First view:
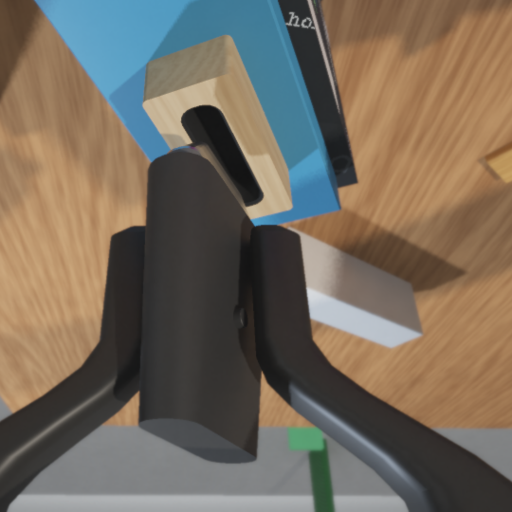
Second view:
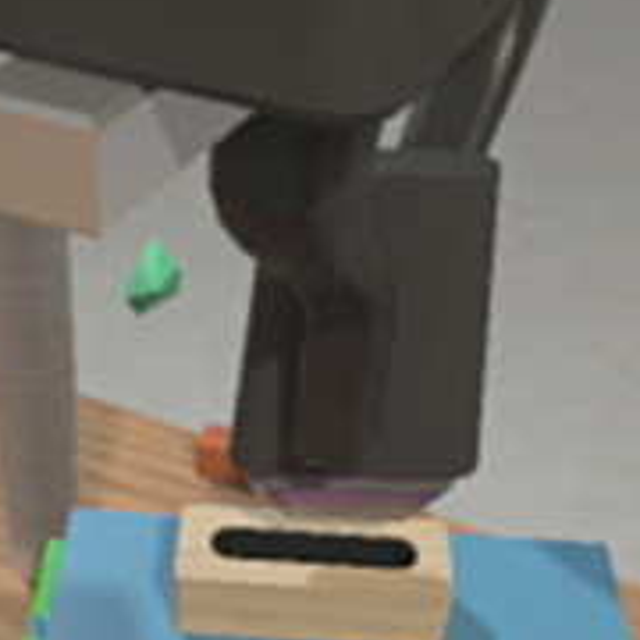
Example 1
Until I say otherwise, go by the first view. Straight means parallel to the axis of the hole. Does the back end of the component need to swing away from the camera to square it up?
No
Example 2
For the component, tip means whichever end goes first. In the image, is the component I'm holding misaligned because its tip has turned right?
Yes
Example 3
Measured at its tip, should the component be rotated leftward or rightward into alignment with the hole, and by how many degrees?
Leftward, 3°
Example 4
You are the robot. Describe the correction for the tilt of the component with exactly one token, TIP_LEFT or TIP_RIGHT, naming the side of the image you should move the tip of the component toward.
TIP_LEFT
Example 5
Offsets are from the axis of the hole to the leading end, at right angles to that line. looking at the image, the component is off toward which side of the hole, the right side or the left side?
the left side
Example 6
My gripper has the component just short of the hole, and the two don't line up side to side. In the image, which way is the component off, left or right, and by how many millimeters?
Left, 1.8 mm
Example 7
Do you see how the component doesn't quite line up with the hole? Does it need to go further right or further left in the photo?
It needs to go further right.
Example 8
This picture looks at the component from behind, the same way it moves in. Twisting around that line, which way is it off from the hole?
Counterclockwise.
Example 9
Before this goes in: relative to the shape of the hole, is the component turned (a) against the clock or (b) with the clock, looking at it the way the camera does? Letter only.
a
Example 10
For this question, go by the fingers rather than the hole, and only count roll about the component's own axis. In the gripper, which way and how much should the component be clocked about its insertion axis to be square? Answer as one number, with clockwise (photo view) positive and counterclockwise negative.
25°
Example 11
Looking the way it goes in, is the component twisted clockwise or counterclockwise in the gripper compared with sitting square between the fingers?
It's twisted counterclockwise in the gripper.
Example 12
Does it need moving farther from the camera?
Yes.
